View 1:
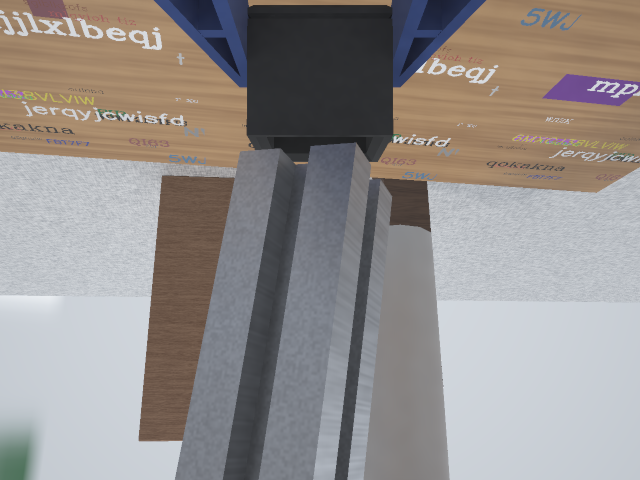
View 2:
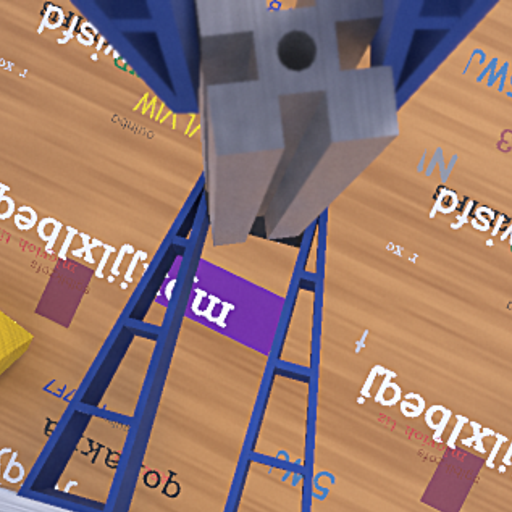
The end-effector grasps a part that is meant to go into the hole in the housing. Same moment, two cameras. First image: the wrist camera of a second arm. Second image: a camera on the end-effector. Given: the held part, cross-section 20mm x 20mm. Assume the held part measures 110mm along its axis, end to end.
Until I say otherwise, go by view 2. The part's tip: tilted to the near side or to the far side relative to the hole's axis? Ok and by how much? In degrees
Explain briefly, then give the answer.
Tip at (250, 198)
50 mm back along its center line: (263, 157)
If it were straight, that would be at (247, 76)
The difference has a component of 74.4 px to the near side
At about 5.14 px/mm, that's 74.4 / 5.14 = 14.5 mm
Its tail end leans asin(14.5 / 50) = 17° that way, so its tip points to the far side
So: 17° to the far side
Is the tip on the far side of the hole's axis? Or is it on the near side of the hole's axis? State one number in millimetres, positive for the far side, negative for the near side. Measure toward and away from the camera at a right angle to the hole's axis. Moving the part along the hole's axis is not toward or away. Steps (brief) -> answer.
View 2: tip at (250, 198), hole at (269, 152)
View 1: tip at (319, 175), hole at (320, 150)
Let g be the gap along the axis, d the offset away from view 2's camera, and s the offset to the right in view 2
s ≈ -4.5 mm
In view 2 it looks -10.4 mm out along the axis: 0.47 g + 0.89 d + 0.02 s = -10.4
In view 1 it looks 4.2 mm out along the axis: 0.98 g + 0.19 d + 0.06 s = 4.2
Solving: g = 7.6 mm, d = -15.6 mm
So: -15.6
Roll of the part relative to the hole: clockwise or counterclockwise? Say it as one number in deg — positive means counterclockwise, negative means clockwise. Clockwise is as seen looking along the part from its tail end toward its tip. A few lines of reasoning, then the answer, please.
Across its tip, its midline runs from (208, 203) to (293, 192)
Matched to the hole, that would run from (209, 185) to (291, 210)
So it's rolled about 24° counterclockwise
So: 24
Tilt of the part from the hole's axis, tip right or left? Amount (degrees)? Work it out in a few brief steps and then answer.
Tip at (250, 198)
50 mm back along its center line: (263, 157)
If it were straight, that would be at (247, 76)
The difference has a component of 15.9 px right
At about 5.66 px/mm, that's 15.9 / 5.66 = 2.8 mm
Its tail end leans asin(2.8 / 50) = 3° that way, so its tip points left
So: 3° left
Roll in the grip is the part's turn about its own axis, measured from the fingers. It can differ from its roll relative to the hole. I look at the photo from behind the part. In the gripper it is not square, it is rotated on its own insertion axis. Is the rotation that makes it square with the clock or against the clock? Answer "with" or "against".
with
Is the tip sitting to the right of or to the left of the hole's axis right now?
left
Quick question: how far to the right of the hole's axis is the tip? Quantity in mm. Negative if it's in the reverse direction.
-4.5
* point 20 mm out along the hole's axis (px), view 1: (320, 249)
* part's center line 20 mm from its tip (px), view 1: (303, 288)
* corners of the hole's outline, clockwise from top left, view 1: (264, 138), (375, 138), (366, 159), (273, 159)
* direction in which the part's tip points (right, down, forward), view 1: [0.13, -0.94, 0.30]
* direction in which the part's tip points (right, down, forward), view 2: [-0.06, -0.07, 1.00]
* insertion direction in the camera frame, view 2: [0.00, 0.22, 0.98]
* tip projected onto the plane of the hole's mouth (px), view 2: (251, 211)
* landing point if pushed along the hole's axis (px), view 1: (319, 130)
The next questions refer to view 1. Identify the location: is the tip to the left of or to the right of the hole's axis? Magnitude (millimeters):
0.0 mm
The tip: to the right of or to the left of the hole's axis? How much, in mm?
0.0 mm
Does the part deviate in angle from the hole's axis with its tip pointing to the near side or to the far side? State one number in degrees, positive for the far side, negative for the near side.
15
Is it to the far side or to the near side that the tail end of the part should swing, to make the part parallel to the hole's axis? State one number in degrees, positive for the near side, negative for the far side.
-15
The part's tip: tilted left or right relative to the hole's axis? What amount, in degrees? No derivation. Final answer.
8° right
